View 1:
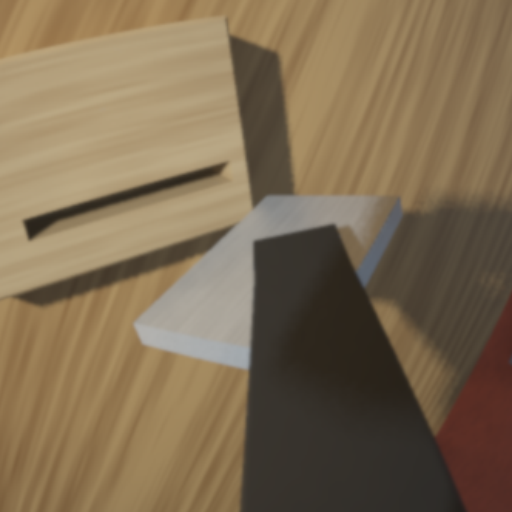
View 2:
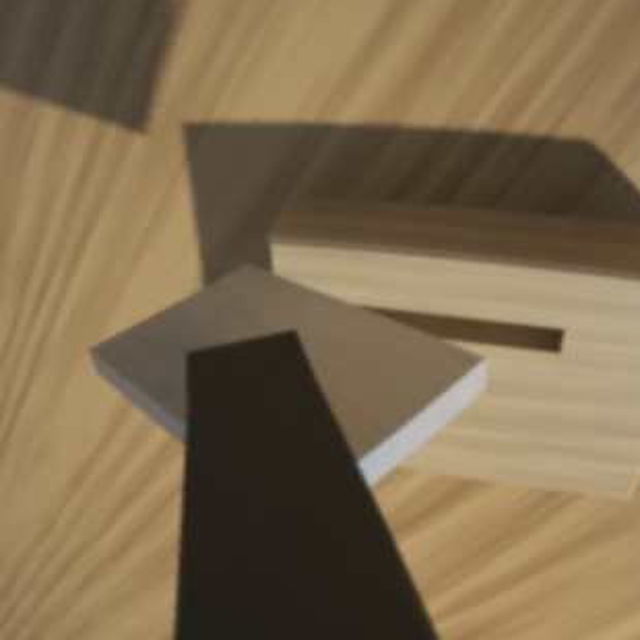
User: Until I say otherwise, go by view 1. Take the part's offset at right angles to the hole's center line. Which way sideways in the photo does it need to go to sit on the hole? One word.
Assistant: left
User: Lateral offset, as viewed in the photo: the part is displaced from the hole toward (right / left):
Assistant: Right
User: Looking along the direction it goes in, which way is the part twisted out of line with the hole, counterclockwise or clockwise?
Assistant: It's twisted 6° counterclockwise out of line.
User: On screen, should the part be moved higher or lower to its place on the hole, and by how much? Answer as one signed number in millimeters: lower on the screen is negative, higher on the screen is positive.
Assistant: +12.4 mm
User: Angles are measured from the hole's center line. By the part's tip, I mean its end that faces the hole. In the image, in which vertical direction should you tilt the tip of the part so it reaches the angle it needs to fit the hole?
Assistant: Up
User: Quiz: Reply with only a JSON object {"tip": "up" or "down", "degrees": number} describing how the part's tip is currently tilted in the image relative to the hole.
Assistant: {"tip": "down", "degrees": 9}
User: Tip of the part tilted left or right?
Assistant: Left
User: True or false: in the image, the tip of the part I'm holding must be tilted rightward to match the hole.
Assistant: True
